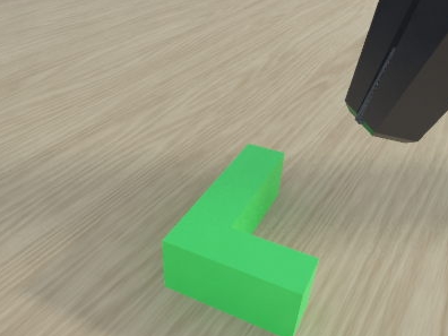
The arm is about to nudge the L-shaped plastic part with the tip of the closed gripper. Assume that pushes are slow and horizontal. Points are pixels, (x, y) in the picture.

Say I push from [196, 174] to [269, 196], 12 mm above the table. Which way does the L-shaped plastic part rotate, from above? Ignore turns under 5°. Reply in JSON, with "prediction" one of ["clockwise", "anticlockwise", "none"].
{"prediction": "clockwise"}
